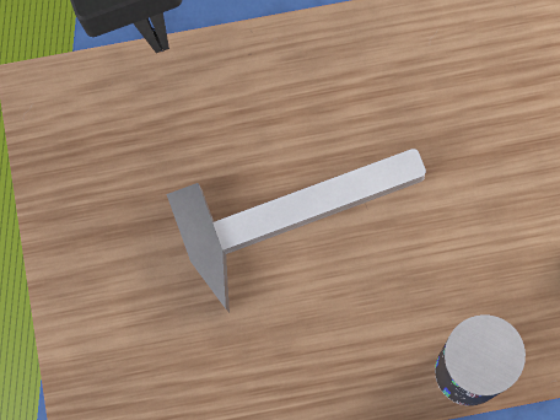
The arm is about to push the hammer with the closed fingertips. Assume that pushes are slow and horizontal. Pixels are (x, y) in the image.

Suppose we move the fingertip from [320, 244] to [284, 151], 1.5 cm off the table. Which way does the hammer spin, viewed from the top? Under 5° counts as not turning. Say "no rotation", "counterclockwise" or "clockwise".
counterclockwise
